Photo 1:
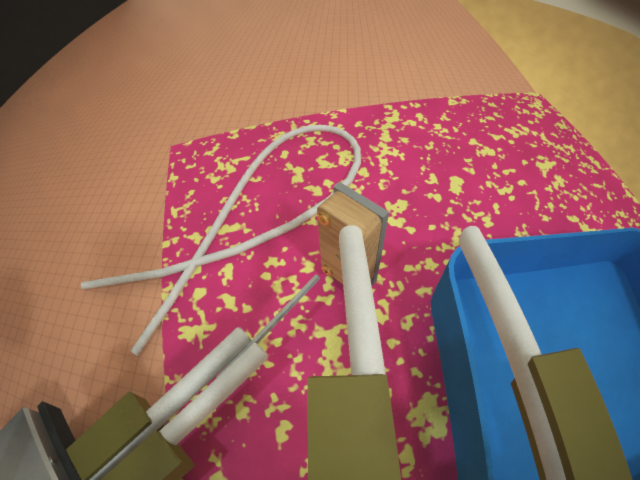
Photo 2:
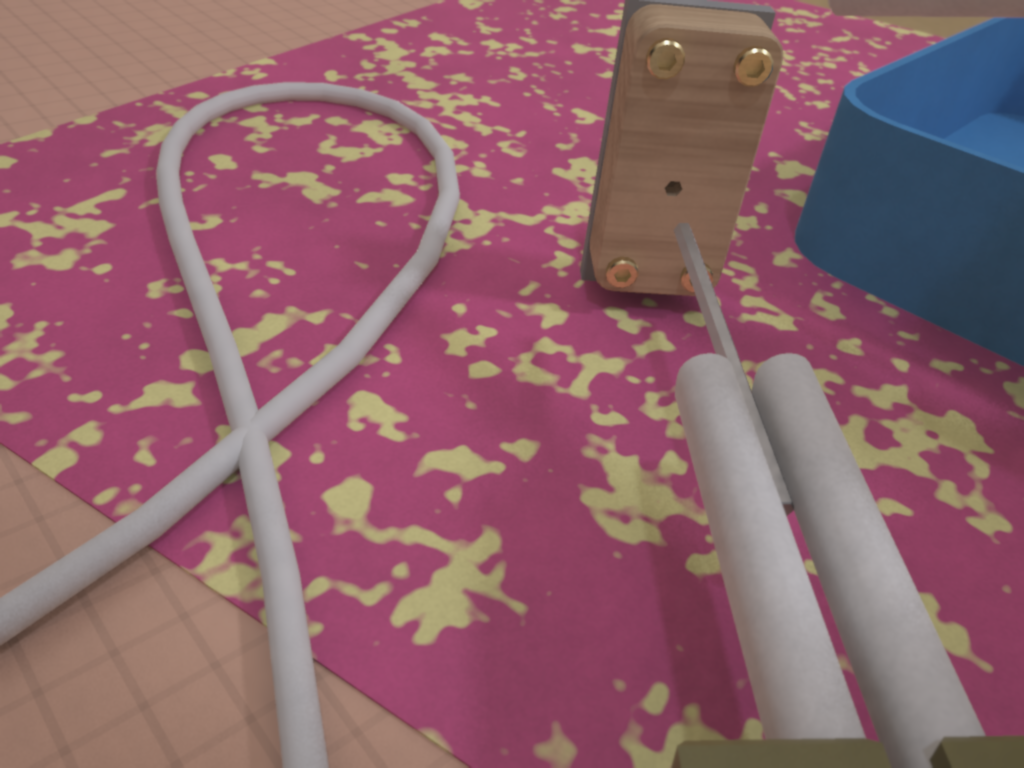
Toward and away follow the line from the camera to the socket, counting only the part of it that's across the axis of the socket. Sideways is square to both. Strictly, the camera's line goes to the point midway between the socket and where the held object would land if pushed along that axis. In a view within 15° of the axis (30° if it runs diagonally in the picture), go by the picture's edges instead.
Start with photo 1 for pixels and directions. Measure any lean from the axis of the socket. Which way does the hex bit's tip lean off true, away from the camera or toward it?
Toward
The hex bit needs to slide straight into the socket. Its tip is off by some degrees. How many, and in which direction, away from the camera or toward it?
2 degrees, toward the camera.
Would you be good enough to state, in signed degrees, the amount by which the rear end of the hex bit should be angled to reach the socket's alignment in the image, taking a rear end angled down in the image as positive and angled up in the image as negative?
-2°
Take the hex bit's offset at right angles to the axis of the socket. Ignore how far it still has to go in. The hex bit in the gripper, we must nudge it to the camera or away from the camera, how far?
To the camera, 1.3 mm.
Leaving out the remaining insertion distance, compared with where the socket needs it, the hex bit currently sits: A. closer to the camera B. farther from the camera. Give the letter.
B
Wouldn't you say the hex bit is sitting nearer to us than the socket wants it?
No
